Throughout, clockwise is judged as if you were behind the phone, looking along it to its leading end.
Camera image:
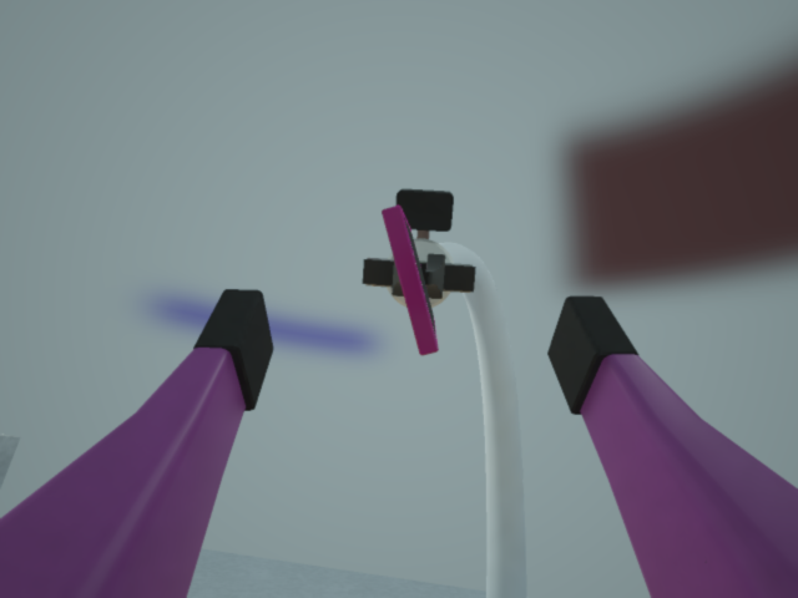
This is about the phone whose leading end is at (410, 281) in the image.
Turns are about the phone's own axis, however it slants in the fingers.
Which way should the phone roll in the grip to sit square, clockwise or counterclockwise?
counterclockwise

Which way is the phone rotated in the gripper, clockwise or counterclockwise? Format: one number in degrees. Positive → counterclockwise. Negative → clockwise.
-19

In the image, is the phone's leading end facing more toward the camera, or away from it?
toward
